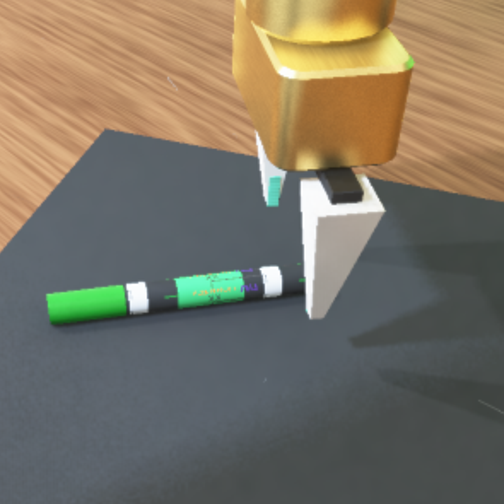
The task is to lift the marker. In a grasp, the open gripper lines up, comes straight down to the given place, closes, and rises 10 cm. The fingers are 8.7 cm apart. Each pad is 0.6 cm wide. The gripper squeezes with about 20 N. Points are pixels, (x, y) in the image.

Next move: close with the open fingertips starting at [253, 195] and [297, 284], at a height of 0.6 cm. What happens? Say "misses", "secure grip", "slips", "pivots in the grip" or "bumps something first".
bumps something first
